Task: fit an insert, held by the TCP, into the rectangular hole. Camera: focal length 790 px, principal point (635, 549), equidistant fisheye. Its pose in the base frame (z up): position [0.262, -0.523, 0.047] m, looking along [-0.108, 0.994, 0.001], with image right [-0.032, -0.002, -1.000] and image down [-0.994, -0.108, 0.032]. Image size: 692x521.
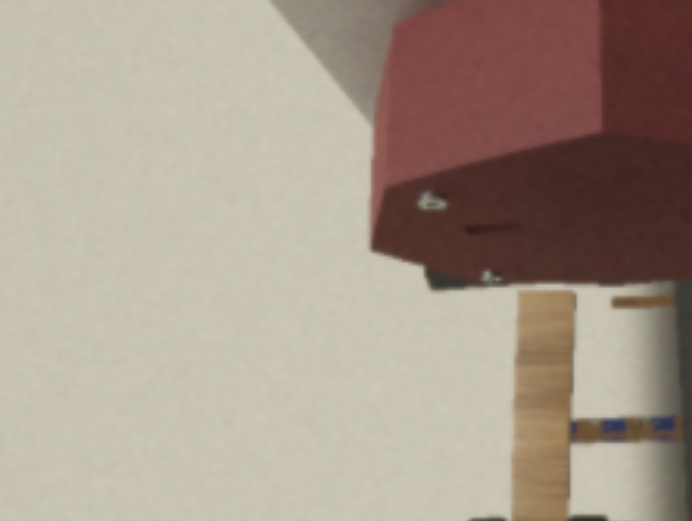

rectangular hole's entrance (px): (494, 228)
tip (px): (547, 293)
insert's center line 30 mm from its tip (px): (541, 482)
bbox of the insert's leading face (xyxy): [517, 290, 576, 296]
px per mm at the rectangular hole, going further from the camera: 1.9
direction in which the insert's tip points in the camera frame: [0.03, -0.99, -0.13]
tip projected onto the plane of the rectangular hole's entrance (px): (546, 230)
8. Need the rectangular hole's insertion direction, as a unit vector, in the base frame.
[1.00, 0.00, 0.00]
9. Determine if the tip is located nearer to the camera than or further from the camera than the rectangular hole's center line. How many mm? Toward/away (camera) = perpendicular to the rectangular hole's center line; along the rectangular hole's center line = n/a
further, 1.9 mm
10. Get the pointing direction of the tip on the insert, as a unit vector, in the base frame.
[1.00, -0.02, -0.06]
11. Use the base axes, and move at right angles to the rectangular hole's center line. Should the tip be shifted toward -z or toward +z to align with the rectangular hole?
+z
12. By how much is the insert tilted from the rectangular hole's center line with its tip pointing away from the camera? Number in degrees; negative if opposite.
-2
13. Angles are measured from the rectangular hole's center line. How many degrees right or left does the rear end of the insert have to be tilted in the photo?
4° right.
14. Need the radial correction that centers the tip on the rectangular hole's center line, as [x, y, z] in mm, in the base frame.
[0.0, -3.0, 7.9]
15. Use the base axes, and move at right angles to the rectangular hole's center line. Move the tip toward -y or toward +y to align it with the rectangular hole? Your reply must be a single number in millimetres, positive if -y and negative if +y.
3.0
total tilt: 4 degrees
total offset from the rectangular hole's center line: 8.5 mm
